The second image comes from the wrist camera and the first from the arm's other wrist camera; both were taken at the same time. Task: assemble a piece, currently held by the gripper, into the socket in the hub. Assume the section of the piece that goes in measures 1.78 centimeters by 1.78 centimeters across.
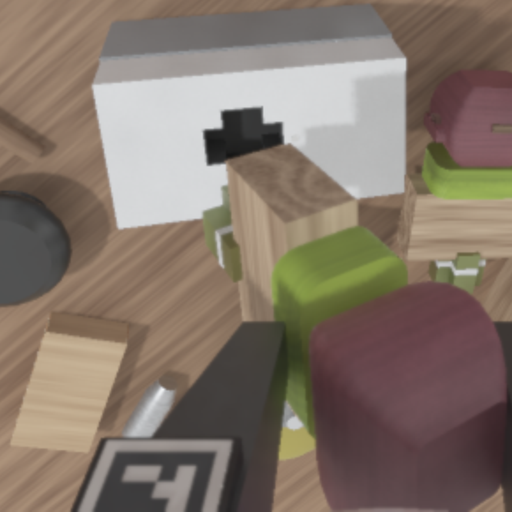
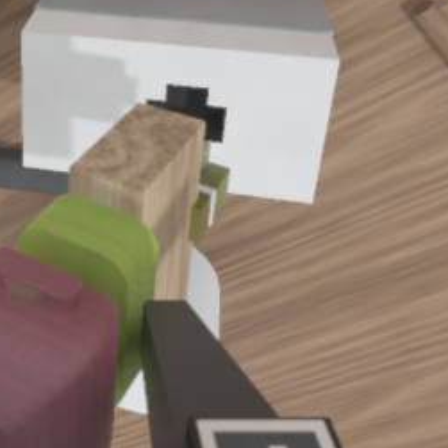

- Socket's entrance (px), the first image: (244, 143)
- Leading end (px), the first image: (240, 214)
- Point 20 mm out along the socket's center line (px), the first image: (249, 183)
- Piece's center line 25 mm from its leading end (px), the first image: (289, 271)
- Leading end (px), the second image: (190, 170)
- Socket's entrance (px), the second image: (184, 121)
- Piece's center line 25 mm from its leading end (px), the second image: (140, 233)
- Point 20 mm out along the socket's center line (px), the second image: (179, 163)
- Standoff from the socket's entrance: 27.7 mm
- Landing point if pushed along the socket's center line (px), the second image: (195, 111)
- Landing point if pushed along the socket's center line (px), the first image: (235, 155)

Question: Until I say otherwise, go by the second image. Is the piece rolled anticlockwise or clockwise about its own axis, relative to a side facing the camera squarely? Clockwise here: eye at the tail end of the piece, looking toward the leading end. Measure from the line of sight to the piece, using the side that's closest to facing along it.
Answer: Anticlockwise

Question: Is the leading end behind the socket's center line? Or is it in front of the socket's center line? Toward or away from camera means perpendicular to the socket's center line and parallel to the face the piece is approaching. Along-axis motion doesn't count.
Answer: In front

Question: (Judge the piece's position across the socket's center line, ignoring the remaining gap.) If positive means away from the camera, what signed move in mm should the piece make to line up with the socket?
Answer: +3.2 mm

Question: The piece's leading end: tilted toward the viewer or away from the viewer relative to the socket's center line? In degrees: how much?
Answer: 1° toward

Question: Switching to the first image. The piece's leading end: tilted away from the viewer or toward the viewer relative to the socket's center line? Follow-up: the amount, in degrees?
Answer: 1° away

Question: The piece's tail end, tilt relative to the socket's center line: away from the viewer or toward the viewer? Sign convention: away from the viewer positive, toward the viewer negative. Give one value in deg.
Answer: -1
